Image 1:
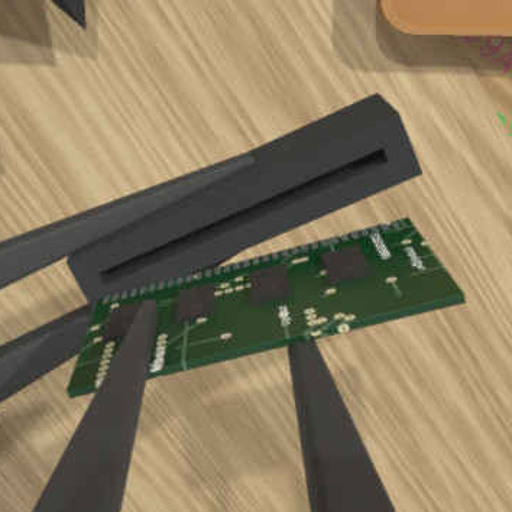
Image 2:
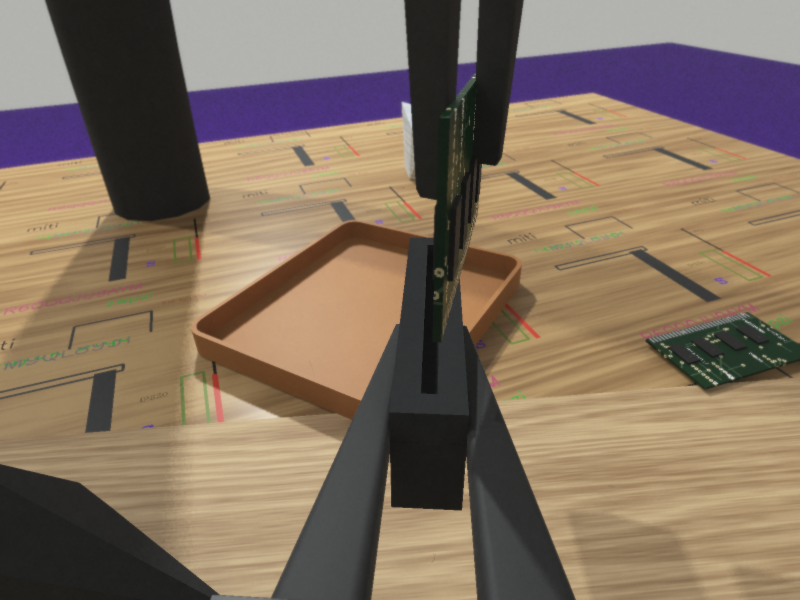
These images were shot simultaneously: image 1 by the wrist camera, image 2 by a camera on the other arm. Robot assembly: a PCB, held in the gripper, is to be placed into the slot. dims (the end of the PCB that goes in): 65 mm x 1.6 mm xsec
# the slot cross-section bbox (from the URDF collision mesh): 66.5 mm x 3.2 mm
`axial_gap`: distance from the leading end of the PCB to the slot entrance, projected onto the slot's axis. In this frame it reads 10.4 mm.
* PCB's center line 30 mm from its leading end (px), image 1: (255, 326)
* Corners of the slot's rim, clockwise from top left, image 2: (427, 245), (438, 245), (438, 394), (420, 393)
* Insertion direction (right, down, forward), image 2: [0.01, 0.86, 0.50]
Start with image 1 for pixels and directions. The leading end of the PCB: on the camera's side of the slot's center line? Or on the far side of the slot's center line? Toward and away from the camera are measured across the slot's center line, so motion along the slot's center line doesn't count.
Far side
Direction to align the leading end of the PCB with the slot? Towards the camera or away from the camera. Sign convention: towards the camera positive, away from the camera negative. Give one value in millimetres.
5.9
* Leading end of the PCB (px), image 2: (460, 264)
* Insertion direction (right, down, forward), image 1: [0.08, -0.35, 0.93]
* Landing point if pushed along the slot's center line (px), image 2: (458, 304)
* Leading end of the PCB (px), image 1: (249, 262)
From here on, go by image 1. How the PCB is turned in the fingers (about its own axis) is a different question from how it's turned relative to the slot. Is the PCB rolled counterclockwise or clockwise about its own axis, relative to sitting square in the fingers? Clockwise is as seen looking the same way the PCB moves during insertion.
Counterclockwise
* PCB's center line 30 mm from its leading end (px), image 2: (467, 128)
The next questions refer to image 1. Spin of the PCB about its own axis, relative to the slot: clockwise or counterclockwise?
Clockwise
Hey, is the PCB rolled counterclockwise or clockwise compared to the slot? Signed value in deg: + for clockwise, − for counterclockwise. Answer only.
9
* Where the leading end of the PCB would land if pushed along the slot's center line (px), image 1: (248, 244)
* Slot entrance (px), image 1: (237, 219)
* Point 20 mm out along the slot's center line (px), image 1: (238, 252)
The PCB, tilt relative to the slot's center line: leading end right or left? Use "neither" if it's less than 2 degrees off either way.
neither
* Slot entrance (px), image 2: (431, 302)
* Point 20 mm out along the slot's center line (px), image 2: (433, 223)
